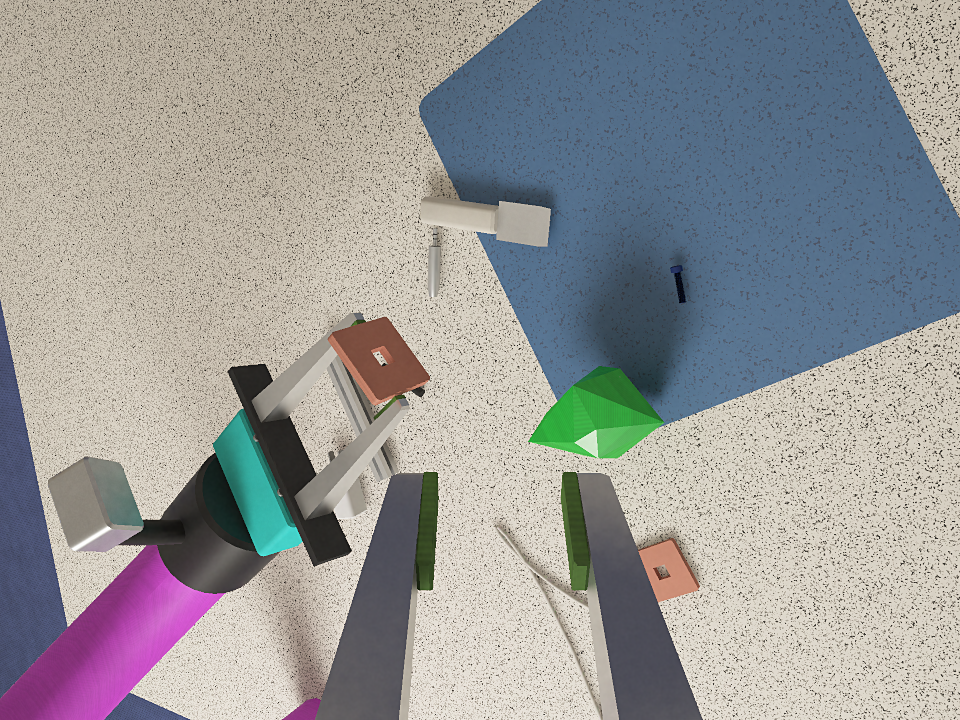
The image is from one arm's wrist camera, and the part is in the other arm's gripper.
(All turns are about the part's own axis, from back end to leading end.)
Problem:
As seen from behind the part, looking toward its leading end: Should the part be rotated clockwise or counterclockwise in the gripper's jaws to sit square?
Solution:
Counterclockwise
